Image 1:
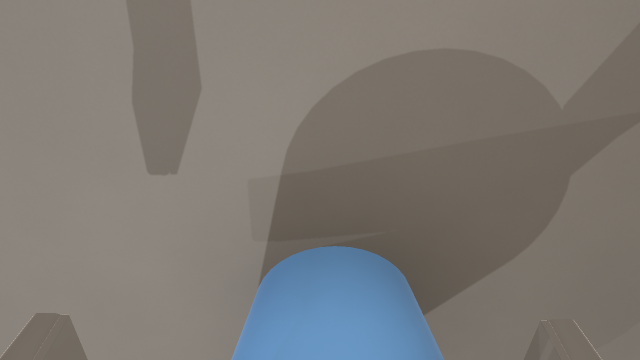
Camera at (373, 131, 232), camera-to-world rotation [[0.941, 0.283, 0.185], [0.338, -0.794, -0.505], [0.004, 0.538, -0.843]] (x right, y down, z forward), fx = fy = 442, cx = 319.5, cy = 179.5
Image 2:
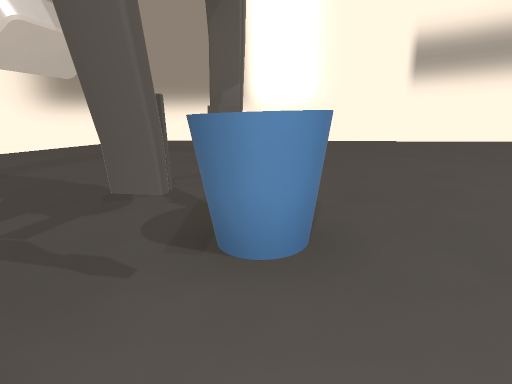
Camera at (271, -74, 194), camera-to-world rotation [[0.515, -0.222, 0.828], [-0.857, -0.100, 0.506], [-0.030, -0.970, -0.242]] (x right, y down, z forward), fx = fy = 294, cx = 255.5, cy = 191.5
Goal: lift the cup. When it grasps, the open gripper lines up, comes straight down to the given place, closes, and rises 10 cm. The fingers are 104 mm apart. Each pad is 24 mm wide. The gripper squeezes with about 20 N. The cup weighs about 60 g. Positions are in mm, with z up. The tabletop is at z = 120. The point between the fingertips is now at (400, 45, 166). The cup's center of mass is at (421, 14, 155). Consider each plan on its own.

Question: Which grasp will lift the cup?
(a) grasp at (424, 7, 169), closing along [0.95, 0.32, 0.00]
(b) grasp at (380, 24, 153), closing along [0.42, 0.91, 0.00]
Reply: (a)

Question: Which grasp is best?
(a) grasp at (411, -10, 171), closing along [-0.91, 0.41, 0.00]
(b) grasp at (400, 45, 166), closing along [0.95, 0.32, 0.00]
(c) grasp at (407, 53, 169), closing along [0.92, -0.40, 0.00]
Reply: (a)

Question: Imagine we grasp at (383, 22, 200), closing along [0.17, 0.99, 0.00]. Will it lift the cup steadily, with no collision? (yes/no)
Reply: no
